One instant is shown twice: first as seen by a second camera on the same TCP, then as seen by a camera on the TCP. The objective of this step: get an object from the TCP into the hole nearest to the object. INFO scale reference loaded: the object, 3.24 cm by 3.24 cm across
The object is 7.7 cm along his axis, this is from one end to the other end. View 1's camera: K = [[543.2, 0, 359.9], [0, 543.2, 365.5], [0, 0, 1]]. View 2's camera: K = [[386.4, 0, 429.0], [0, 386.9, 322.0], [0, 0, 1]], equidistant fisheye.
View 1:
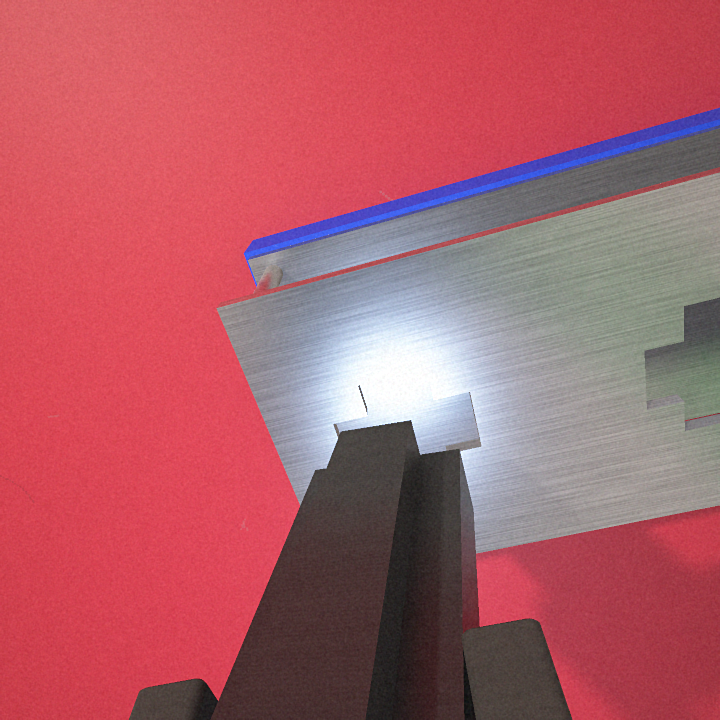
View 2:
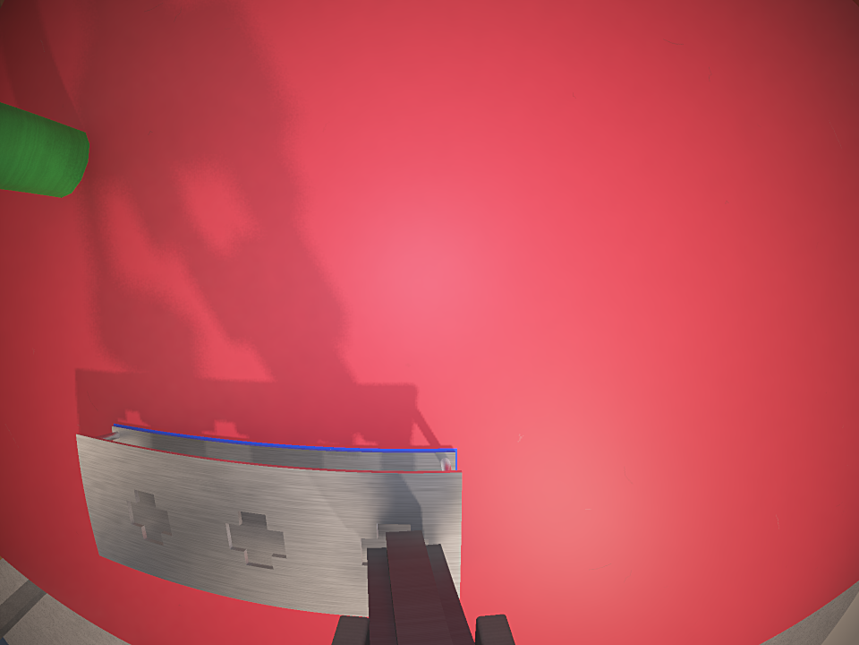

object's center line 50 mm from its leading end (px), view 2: (419, 640)
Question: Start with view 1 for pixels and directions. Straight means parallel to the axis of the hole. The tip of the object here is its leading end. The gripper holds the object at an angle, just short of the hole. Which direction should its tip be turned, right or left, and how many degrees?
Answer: Left, 8 degrees
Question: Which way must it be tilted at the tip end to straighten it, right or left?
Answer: left
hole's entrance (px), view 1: (408, 435)
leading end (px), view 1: (393, 489)
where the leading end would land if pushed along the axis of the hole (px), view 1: (390, 453)
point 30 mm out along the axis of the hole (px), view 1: (420, 525)
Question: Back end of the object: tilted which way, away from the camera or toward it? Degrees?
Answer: Toward the camera, 6°
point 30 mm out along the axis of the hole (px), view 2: (390, 587)
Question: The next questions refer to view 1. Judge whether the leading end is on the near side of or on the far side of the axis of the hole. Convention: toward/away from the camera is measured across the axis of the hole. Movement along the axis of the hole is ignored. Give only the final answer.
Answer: far side
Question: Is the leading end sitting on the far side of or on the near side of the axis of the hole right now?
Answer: far side
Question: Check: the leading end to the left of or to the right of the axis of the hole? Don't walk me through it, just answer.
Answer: left
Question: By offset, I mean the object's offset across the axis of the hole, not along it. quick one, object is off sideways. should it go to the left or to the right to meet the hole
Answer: to the right
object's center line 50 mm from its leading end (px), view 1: (356, 703)
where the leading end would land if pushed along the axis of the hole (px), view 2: (405, 546)
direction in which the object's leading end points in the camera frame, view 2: [-0.15, -0.05, 0.99]
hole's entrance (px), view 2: (394, 553)
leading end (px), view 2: (404, 559)
